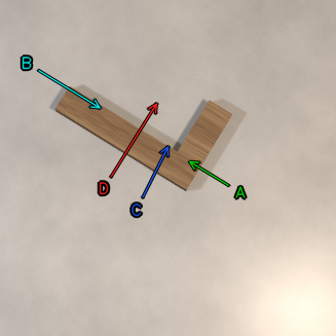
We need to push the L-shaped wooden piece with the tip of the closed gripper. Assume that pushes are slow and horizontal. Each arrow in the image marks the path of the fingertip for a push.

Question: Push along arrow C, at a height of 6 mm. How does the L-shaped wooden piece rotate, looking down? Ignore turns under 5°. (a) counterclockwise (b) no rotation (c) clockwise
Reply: a
